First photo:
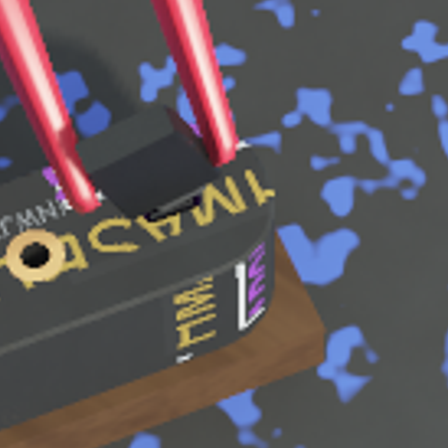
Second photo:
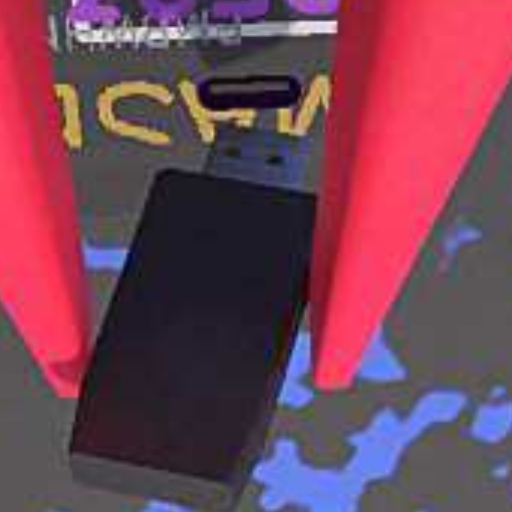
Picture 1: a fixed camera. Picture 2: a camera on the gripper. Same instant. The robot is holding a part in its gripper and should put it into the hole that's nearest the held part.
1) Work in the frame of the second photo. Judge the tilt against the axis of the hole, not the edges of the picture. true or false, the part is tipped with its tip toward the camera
true
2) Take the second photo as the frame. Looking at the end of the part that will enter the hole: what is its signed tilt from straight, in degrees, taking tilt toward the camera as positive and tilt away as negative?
12°
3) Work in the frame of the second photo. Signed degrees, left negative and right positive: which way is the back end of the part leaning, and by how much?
-17°
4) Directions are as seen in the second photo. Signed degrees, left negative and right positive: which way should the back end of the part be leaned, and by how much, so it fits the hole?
+17°
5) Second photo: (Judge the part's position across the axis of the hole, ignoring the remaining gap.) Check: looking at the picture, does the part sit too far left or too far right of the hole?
Too far right
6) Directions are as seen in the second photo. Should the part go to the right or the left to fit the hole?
It should go to the left.
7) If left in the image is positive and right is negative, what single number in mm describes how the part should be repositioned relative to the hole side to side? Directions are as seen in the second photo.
+1 mm
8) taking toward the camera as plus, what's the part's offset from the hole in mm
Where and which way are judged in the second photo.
-1 mm
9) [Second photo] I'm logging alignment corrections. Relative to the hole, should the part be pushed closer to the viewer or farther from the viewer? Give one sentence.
It should be pushed closer to the viewer.
